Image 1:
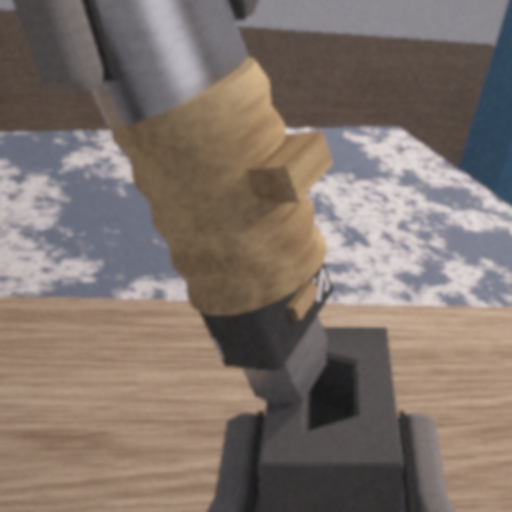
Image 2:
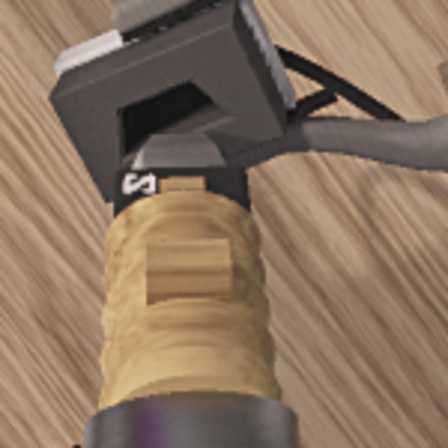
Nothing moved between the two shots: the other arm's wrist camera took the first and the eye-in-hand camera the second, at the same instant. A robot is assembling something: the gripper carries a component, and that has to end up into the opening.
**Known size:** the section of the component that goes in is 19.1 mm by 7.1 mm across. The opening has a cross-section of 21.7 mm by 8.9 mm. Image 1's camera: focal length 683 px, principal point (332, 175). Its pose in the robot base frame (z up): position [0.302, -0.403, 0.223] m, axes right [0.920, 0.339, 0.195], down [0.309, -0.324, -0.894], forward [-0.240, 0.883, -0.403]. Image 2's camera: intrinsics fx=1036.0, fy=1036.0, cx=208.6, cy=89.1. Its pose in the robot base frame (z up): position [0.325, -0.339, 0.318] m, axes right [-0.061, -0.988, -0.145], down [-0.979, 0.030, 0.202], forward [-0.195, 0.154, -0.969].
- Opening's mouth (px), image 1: (331, 386)
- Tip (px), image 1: (303, 379)
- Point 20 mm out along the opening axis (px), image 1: (330, 297)
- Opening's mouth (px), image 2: (166, 117)
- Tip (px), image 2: (178, 144)
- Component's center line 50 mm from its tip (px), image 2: (189, 367)
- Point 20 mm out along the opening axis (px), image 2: (153, 166)
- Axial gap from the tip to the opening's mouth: 1.6 mm
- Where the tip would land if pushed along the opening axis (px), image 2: (179, 140)
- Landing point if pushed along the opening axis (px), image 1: (303, 386)
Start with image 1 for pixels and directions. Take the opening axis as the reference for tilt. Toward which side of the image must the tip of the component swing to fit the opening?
Left
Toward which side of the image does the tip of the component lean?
Right
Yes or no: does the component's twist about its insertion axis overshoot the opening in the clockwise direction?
Yes
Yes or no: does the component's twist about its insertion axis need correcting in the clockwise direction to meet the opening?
No
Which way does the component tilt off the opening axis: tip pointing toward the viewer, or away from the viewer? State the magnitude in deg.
Toward, 1°
